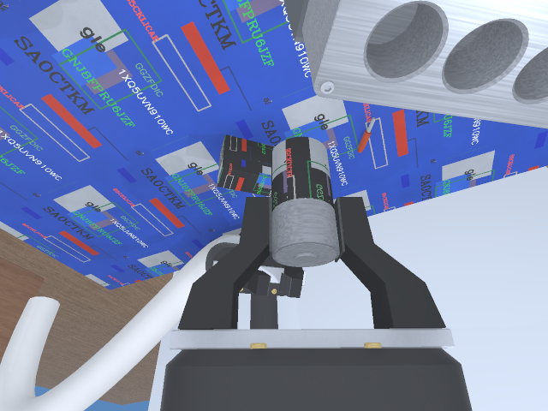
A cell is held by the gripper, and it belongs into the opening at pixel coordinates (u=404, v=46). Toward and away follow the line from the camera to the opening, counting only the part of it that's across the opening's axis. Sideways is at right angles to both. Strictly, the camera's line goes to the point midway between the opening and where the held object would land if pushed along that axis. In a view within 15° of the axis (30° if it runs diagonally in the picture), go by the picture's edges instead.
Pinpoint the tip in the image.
[299, 155]

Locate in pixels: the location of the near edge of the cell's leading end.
[289, 137]

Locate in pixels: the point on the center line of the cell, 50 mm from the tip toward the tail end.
[305, 256]

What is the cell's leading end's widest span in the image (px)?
56 px

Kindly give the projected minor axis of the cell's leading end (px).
36 px

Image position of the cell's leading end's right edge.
[326, 148]

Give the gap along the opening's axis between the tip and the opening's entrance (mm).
9.7 mm

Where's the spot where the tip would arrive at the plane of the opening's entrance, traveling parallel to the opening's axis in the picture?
[297, 141]

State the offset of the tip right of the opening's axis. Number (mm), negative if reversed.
-52.1

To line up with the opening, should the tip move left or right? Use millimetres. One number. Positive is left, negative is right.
-52.1

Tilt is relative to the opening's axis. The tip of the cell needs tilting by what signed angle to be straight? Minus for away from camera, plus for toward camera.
-5°

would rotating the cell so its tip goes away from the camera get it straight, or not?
yes

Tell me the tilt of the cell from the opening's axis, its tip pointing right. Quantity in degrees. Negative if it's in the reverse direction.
+4

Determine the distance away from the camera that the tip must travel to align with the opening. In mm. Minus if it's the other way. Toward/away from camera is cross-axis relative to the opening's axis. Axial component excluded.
-26.7

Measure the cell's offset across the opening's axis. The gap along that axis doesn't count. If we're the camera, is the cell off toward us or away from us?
away from us
